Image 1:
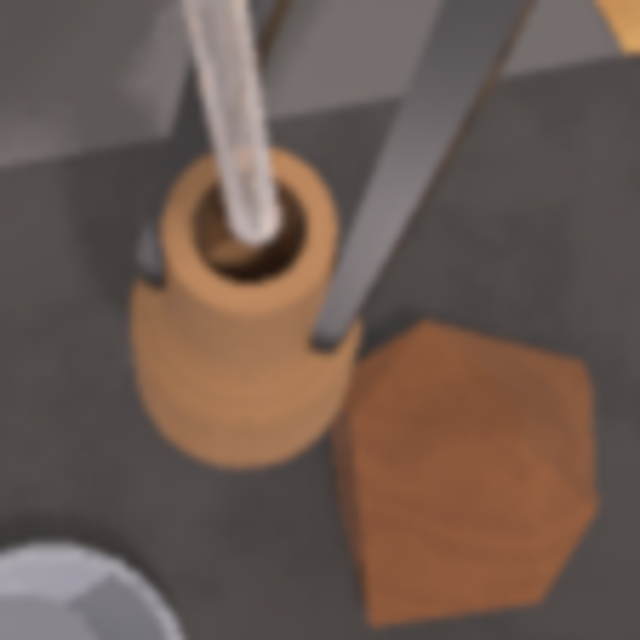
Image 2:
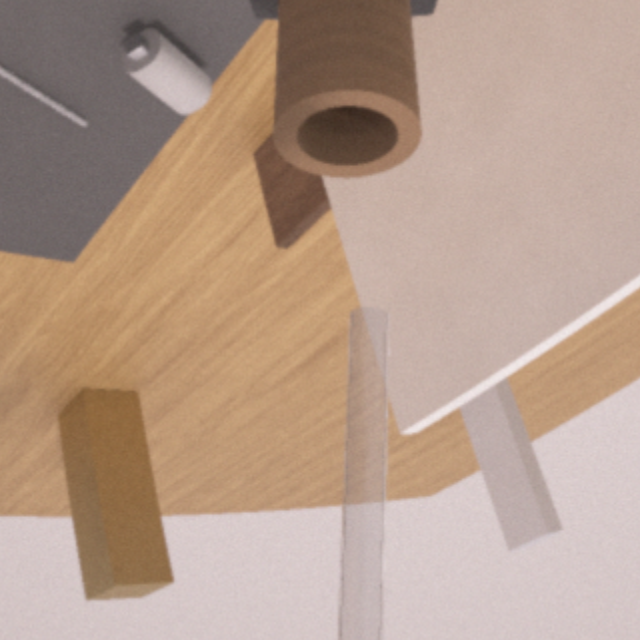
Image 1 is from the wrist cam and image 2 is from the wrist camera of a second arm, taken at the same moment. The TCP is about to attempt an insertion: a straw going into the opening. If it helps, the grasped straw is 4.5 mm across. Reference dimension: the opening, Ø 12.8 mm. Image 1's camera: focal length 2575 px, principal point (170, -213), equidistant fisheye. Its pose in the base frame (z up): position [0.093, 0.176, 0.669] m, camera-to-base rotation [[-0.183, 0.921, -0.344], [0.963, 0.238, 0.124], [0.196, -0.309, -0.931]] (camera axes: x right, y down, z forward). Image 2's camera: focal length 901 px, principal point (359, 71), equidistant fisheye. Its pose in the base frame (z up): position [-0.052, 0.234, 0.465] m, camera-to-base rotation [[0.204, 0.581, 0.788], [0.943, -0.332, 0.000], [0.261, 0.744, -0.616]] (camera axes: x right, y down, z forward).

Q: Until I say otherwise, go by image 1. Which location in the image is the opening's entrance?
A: (249, 228)

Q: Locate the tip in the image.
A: (254, 219)

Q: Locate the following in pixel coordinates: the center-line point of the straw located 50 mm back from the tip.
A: (225, 62)

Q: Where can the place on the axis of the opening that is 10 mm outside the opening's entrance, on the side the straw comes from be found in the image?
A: (250, 204)

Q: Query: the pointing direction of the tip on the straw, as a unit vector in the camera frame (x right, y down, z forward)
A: [0.08, 0.41, 0.91]

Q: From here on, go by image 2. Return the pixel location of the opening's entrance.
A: (347, 137)

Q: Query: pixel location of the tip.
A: (369, 314)

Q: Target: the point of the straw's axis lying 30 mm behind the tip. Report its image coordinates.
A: (362, 573)

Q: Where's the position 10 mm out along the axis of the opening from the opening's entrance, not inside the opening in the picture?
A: (349, 205)

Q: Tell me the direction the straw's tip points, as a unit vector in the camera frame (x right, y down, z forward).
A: [0.03, -0.78, 0.63]

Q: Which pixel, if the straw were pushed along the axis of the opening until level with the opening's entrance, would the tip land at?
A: (363, 156)

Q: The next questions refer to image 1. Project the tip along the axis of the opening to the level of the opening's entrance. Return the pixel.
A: (251, 271)

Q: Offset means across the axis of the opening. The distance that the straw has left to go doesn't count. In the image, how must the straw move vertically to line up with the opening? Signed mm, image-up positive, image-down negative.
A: +5 mm

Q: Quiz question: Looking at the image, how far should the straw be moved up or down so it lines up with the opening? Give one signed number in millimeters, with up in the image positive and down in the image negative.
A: +5 mm

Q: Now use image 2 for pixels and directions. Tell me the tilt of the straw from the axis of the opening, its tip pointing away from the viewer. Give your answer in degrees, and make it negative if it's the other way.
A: -1
